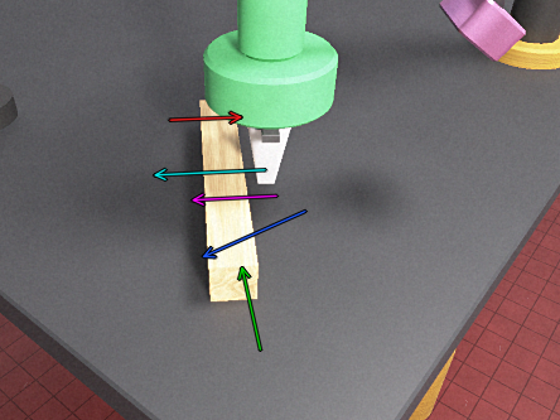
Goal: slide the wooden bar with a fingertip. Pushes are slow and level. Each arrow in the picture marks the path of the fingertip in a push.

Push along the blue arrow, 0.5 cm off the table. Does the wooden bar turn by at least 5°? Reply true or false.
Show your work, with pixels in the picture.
The push goes from (305, 211) to (203, 256).
In the picture, it goes mostly left.
The center of mass is at (223, 183). Projected to the push's height, it's at (224, 193).
The push's line passes below the center of mass.
Pushing left, below the center of mass, turns it clockwise.
Answer: true
